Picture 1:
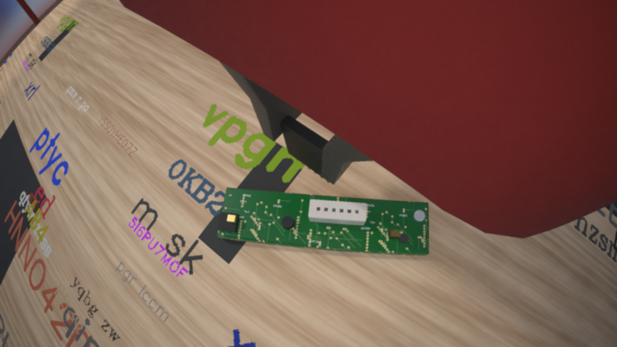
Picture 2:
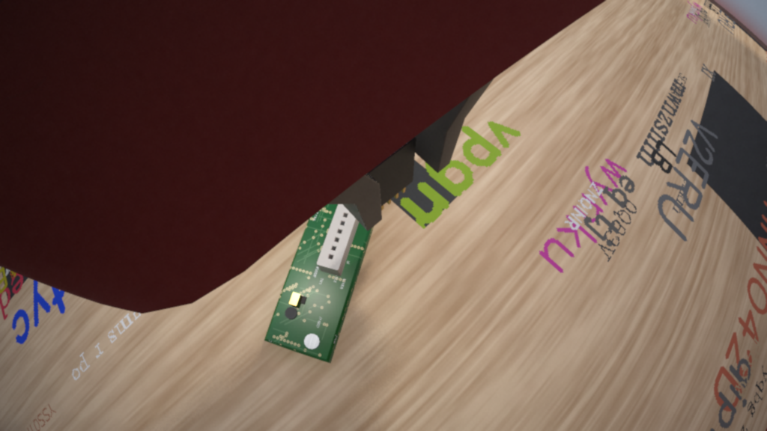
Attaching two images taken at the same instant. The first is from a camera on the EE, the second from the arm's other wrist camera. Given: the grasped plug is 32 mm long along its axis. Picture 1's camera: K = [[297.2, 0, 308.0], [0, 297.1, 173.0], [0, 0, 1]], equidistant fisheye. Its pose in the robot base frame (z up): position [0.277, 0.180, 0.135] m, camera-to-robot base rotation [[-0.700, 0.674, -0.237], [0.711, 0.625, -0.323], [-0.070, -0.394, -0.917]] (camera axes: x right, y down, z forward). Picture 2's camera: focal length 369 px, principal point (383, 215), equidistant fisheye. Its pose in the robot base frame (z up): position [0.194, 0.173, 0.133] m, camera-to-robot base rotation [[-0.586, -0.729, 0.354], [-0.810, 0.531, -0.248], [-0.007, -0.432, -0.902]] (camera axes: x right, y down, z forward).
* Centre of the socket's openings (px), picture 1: (337, 210)
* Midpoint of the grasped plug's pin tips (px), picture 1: (312, 170)
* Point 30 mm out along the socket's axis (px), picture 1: (339, 186)
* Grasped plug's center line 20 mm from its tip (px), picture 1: (309, 150)
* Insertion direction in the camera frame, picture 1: [0.07, 0.39, 0.92]
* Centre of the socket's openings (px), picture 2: (338, 235)
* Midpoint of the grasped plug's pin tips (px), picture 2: (385, 205)
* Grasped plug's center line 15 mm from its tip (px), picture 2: (384, 184)
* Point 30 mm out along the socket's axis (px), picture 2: (326, 197)
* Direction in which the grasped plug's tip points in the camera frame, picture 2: [0.03, 0.43, 0.90]
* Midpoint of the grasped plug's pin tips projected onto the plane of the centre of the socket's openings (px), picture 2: (385, 216)
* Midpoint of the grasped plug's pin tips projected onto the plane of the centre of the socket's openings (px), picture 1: (313, 177)

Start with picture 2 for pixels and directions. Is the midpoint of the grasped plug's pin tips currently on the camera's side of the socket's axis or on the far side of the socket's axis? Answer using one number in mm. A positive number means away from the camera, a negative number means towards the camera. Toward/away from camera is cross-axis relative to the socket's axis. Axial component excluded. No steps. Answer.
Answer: +5.1

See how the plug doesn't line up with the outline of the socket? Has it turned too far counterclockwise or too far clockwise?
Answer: clockwise

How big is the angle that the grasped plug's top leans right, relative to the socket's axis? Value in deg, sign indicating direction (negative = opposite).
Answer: -1

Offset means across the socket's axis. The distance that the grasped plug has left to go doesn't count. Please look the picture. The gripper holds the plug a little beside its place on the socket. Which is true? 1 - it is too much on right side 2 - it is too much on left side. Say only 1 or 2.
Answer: 1
